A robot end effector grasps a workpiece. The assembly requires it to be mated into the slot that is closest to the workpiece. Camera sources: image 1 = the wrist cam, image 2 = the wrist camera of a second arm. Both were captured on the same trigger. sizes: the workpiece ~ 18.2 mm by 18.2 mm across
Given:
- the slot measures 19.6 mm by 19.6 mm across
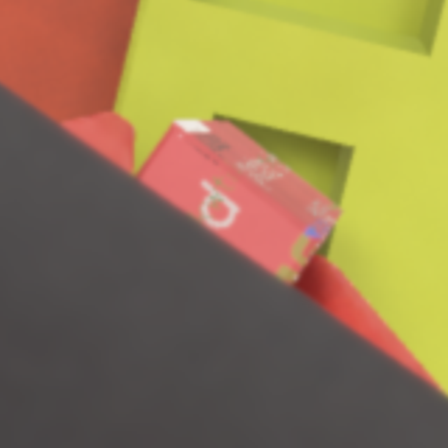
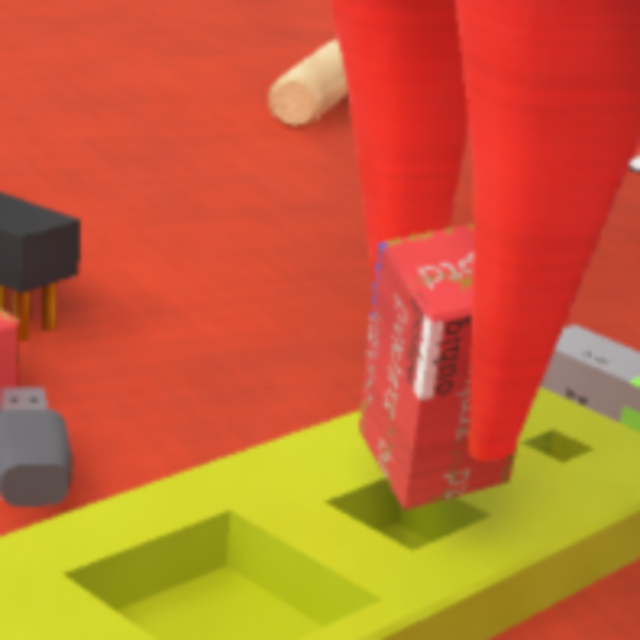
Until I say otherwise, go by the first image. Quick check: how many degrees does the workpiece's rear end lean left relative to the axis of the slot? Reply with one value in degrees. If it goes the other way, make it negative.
7
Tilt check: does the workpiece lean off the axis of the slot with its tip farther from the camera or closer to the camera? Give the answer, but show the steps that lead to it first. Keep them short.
Tip at (243, 224)
10 mm back along its center line: (232, 231)
If it were straight, that would be at (245, 258)
The difference has a component of 25.8 px closer to the camera
At about 8.24 px/mm, that's 25.8 / 8.24 = 3.1 mm
Its rear end leans asin(3.1 / 10) = 18° that way, so its tip points farther from the camera
So: farther
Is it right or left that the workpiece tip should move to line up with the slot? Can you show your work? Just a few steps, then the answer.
Tip at (243, 224), slot at (267, 199)
Gap along the axis ≈ 10.4 mm
Pushed straight in, it lands at (241, 194)
Its miss has a component of 24.9 px left
Scale that way ≈ 7.43 px/mm
Offset = 24.9 / 7.43 = 3.4 mm
So: right
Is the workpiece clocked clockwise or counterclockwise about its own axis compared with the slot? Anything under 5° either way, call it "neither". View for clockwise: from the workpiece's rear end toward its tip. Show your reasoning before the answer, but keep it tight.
Across its tip, its midline runs from (191, 183) to (297, 267)
Matched to the slot, that would run from (181, 206) to (307, 243)
So it's rolled about 22° clockwise
So: clockwise
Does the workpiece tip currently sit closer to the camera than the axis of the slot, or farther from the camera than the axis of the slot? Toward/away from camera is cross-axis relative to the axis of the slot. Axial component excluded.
closer
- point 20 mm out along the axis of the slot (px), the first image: (274, 262)
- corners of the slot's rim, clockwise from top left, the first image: (213, 112), (355, 146), (320, 284), (179, 251)
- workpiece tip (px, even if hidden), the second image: (432, 459)
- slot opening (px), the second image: (408, 508)
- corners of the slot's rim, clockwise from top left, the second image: (323, 501), (404, 469), (492, 515), (412, 551)
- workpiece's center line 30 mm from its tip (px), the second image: (455, 315)
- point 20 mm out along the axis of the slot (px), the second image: (423, 396)
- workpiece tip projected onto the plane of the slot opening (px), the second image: (424, 516)
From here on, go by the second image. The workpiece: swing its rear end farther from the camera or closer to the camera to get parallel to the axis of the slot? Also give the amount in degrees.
farther, 20°
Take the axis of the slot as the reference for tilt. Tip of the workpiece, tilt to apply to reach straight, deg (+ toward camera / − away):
20°
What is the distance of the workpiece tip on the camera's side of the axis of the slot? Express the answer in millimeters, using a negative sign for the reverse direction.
2.0
